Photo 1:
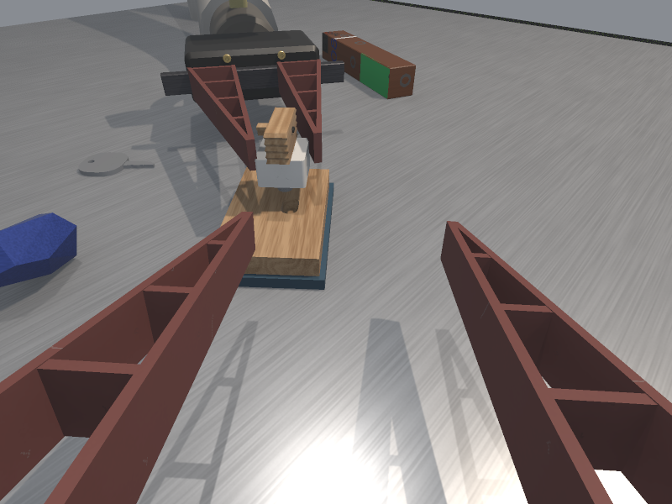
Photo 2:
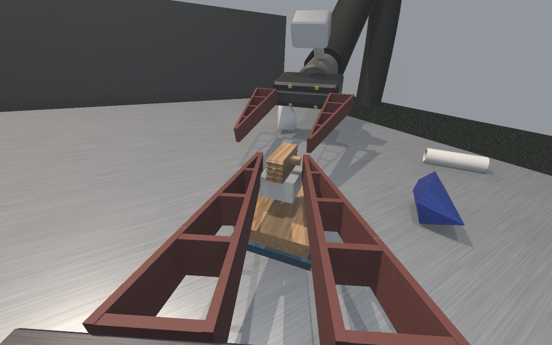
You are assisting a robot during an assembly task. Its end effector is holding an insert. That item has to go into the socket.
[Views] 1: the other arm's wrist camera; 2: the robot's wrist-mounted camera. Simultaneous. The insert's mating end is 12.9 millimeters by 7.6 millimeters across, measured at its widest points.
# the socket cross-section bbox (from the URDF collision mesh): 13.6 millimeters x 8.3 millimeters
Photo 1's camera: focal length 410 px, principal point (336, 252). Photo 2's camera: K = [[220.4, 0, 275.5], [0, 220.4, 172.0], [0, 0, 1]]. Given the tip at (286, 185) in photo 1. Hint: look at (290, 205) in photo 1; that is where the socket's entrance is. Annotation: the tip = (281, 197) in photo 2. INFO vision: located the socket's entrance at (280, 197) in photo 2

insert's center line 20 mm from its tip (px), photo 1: (282, 147)
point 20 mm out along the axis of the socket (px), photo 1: (287, 169)
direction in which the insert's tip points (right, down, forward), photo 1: [0.00, 0.77, 0.64]
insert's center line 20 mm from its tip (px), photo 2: (282, 170)
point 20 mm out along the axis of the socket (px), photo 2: (282, 173)
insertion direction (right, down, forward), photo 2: [-0.03, 0.89, 0.46]
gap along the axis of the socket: 6 mm
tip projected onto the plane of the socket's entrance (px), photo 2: (280, 205)
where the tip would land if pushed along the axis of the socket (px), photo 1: (286, 196)

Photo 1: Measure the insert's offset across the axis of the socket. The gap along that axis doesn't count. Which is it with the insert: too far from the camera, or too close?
Too far from the camera, 9 mm.

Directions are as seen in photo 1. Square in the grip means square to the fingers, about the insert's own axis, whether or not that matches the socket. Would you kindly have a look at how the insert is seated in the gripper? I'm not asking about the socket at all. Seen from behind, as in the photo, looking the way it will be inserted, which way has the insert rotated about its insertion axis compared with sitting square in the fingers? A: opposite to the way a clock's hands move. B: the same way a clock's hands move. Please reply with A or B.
B

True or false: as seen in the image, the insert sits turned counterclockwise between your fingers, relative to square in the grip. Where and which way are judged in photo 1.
False
